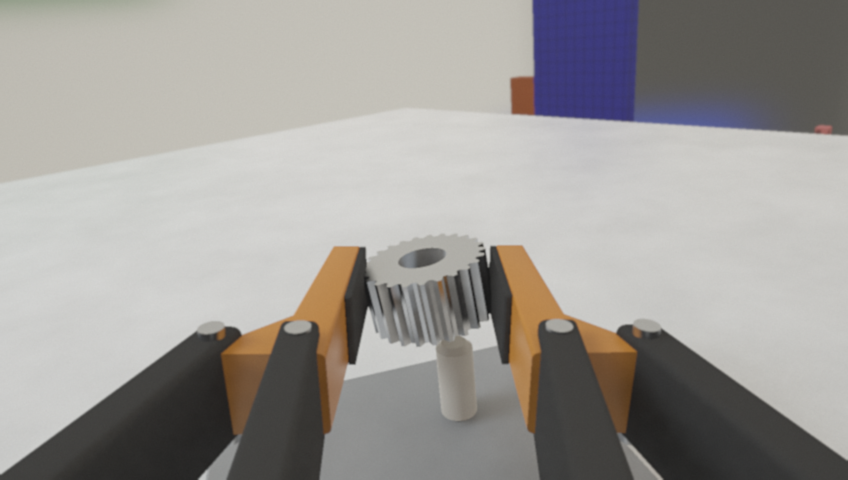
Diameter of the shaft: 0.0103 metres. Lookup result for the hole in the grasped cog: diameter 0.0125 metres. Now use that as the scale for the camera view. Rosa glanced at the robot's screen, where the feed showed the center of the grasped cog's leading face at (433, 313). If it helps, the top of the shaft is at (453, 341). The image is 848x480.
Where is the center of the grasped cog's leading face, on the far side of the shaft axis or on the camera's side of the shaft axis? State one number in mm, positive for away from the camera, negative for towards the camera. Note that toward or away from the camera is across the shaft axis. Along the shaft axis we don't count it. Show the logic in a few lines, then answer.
Lower end at (433, 313), shaft at (453, 341)
Gap along the axis ≈ 11.0 mm
Pushed straight on, it lands at (437, 349)
Its miss has a component of 6.3 px towards the camera
Scale that way ≈ 1.94 px/mm
Offset = 6.3 / 1.94 = 3.2 mm
So: -3.2

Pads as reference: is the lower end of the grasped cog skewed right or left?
right

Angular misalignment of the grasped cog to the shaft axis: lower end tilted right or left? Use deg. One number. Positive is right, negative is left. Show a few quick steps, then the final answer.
Lower end at (433, 313)
10 mm back along its center line: (426, 278)
If it were straight, that would be at (430, 278)
The difference has a component of 4.0 px left
At about 3.9 px/mm, that's 4.0 / 3.9 = 1.0 mm
Its top leans asin(1.0 / 10) = 6° that way, so its lower end points right
So: 6

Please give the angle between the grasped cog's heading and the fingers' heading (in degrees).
90°

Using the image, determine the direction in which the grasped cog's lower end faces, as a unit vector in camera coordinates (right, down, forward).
[0.19, 0.92, 0.34]

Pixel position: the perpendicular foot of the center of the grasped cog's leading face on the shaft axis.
(450, 305)
